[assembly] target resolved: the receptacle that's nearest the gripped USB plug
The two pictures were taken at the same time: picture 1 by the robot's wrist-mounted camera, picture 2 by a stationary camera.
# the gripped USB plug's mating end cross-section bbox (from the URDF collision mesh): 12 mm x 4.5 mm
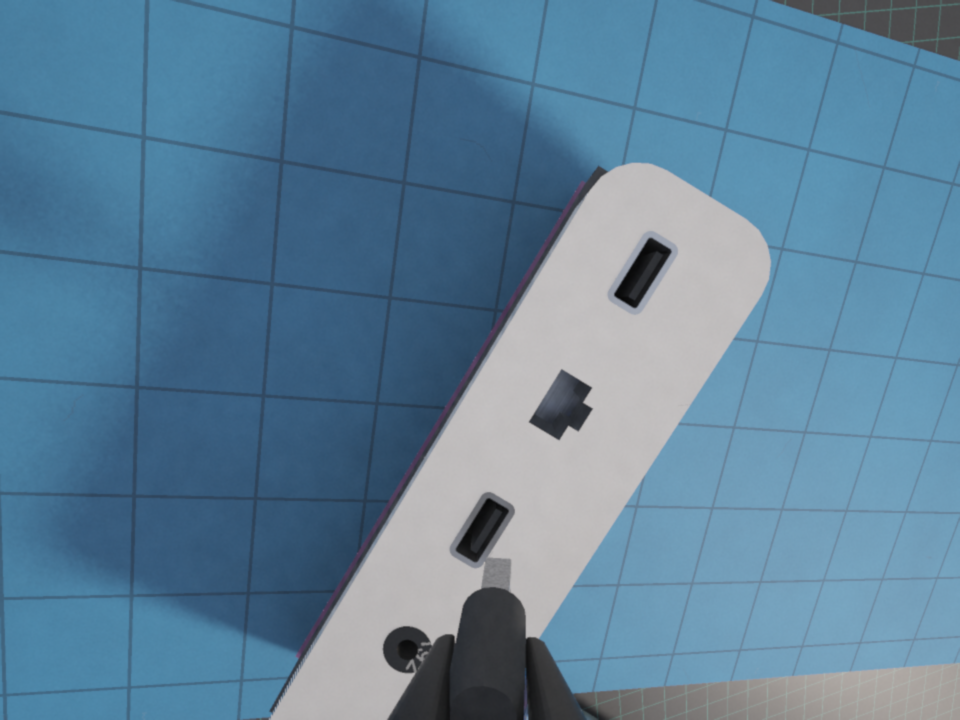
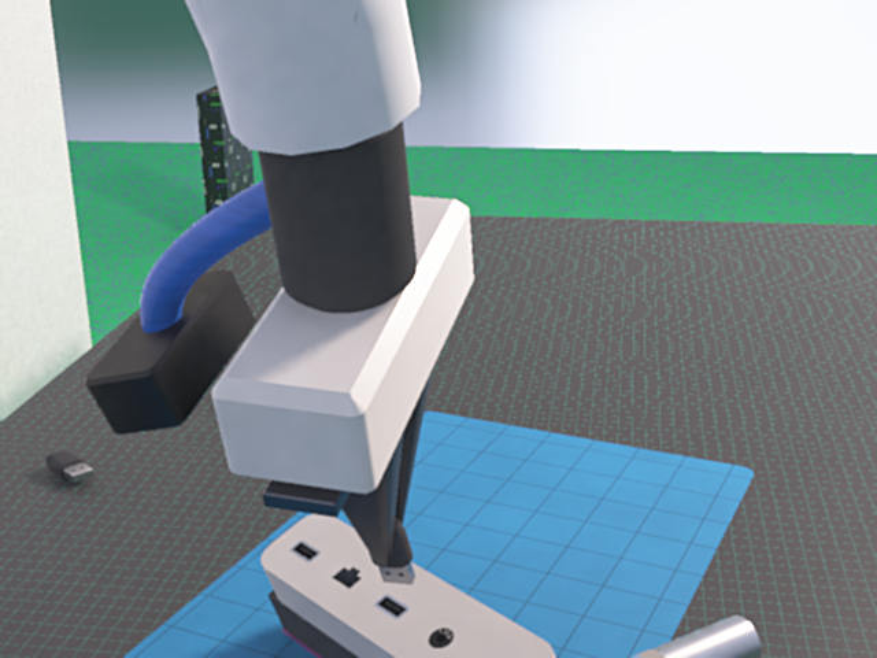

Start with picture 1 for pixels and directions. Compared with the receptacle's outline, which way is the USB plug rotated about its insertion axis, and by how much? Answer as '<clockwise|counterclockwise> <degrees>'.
counterclockwise 30
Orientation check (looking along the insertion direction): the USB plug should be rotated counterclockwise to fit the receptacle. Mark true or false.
False
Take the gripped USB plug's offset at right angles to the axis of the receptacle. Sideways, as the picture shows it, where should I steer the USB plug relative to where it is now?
Further left
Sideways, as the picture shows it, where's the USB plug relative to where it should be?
Too far right
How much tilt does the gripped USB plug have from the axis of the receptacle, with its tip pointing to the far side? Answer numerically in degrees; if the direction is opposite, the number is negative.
-5
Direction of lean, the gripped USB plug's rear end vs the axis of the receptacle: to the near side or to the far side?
far side
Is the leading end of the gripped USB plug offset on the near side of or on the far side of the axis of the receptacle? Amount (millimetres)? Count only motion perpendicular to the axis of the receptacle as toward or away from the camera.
far side, 5.7 mm
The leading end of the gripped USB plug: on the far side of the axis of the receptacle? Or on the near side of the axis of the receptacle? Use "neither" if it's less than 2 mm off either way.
far side
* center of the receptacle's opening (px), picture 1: (482, 530)
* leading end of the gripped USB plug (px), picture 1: (497, 589)
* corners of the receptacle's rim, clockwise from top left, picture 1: (487, 496), (510, 510), (476, 563), (454, 550)
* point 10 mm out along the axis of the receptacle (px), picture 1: (480, 552)
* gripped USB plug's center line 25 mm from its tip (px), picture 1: (486, 696)
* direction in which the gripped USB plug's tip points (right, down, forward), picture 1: [0.09, -0.18, 0.98]
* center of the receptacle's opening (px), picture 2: (391, 606)
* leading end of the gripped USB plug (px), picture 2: (399, 579)
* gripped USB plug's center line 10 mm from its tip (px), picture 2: (393, 561)
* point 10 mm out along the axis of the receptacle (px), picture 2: (384, 588)
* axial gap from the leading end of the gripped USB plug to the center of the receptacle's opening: 11.8 mm
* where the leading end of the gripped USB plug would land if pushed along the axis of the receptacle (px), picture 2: (408, 600)
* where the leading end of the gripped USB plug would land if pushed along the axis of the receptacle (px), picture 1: (497, 559)
